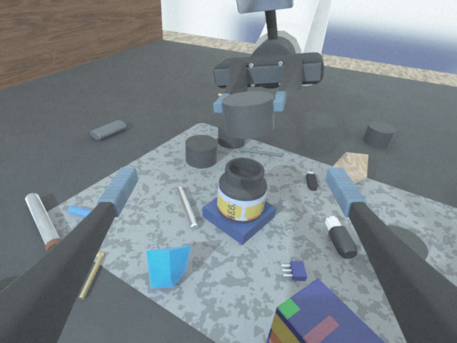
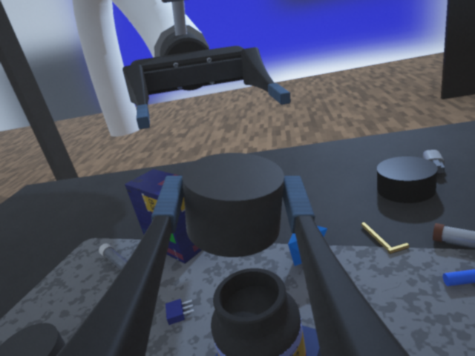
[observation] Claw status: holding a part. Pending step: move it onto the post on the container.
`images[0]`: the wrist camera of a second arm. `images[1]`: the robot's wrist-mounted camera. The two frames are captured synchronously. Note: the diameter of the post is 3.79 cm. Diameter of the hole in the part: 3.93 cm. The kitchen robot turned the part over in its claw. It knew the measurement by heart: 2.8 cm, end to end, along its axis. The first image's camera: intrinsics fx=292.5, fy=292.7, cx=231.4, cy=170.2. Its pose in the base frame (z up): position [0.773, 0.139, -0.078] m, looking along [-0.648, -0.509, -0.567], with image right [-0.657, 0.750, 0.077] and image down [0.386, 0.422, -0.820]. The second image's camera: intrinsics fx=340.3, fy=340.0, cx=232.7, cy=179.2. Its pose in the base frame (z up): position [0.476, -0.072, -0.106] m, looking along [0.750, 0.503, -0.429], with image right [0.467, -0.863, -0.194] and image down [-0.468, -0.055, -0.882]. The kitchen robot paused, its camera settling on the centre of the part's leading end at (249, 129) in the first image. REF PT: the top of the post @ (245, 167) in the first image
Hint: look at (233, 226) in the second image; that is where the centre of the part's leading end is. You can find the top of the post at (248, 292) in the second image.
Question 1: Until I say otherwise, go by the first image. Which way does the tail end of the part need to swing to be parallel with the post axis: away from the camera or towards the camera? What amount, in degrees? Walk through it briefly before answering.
If it were straight, the part would be seen about 64° from end-on
It's seen about 69° from end-on
Its tail end leans 69 - 64 = 5° away from the camera, so its lower end points towards the camera
Answer: towards, 5°
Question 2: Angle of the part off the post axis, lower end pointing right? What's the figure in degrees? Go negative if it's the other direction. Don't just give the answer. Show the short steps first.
Lower end at (249, 129)
20 mm back along its center line: (248, 107)
If it were straight, that would be at (252, 107)
The difference has a component of 4.5 px left
At about 1.19 px/mm, that's 4.5 / 1.19 = 3.8 mm
Its tail end leans asin(3.8 / 20) = 11° that way, so its lower end points right
Answer: 11
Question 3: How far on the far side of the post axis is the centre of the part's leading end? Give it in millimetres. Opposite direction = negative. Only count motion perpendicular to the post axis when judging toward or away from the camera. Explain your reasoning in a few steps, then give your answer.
The first image: lower end at (249, 129), post at (245, 167)
The second image: lower end at (233, 226), post at (248, 292)
Let g be the gap along the axis, d the offset away from the first image's camera, and s the offset to the right in the first image
s ≈ 0.0 mm
In the first image it looks 33.8 mm out along the axis: 0.83 g + 0.55 d = 33.8
In the second image it looks 29.8 mm out along the axis: 0.72 g - 0.69 d + 0.01 s = 29.8
Solving: g = 41.0 mm, d = -0.4 mm
Answer: -0.4
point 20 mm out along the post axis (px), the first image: (247, 149)
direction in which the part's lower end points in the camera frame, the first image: [0.10, 0.87, 0.49]
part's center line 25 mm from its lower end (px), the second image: (233, 178)
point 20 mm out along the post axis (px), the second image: (241, 262)
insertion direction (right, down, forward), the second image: [0.19, 0.88, 0.43]
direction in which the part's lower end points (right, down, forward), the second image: [0.00, 0.88, 0.48]
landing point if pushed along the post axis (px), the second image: (248, 291)
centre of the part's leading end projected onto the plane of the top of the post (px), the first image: (244, 167)
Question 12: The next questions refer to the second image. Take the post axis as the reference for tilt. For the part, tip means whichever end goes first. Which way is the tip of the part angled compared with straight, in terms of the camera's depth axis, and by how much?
Away from the camera, 4°
